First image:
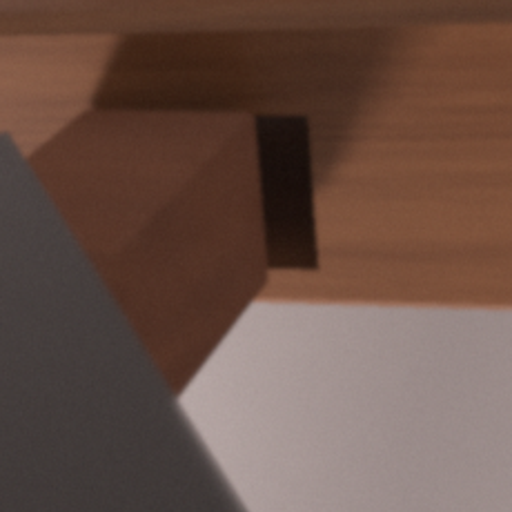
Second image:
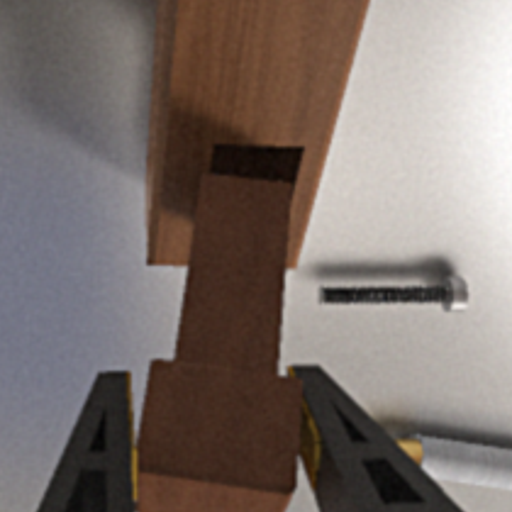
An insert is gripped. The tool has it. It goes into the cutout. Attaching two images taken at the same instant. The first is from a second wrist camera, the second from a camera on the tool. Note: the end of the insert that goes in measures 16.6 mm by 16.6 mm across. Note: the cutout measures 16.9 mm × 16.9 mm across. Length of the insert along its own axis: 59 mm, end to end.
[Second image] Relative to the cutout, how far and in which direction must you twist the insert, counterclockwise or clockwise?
Twist it 2° clockwise.
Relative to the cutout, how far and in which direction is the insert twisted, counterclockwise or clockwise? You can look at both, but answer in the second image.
It's twisted 2° counterclockwise.
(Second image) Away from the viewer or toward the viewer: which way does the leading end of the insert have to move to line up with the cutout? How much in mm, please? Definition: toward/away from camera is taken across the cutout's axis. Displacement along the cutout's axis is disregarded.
3.3 mm toward
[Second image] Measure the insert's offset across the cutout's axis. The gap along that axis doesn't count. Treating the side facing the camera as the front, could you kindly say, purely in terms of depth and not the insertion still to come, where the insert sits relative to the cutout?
Behind it
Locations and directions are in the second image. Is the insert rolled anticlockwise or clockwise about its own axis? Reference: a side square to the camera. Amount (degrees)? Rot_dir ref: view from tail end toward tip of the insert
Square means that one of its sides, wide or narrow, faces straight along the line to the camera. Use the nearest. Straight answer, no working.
2° clockwise
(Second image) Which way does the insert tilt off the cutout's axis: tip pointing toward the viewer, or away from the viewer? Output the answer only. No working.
toward
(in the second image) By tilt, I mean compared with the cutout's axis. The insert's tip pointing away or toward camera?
toward
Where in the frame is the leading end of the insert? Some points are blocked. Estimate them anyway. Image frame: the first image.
[177, 192]
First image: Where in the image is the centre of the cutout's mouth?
[223, 193]
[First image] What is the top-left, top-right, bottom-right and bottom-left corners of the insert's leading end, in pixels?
[92, 113], [250, 116], [264, 273], [109, 262]
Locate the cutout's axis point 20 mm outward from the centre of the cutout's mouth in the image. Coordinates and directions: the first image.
[192, 309]
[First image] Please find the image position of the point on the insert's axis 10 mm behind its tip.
[139, 231]
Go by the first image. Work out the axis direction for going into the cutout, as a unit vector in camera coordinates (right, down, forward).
[0.32, -0.45, 0.83]
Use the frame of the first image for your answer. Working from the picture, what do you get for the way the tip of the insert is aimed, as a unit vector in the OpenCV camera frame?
[0.50, -0.30, 0.81]
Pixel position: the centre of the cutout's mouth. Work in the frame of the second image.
[252, 180]
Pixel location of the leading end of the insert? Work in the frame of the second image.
[242, 204]
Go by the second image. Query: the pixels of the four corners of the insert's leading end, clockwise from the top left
[204, 173], [289, 183], [277, 233], [200, 223]
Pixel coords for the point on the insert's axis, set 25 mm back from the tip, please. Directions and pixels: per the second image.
[229, 315]
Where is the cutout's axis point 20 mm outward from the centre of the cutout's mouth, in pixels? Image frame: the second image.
[264, 255]
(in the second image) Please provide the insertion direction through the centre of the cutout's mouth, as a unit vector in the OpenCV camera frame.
[0.00, -0.73, 0.68]
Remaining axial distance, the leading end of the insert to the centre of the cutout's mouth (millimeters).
2.7 mm
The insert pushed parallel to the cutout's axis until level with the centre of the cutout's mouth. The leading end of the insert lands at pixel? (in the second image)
[241, 195]
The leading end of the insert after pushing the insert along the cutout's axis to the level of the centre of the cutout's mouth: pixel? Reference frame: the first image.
[181, 178]
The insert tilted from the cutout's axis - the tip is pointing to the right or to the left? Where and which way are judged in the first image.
right
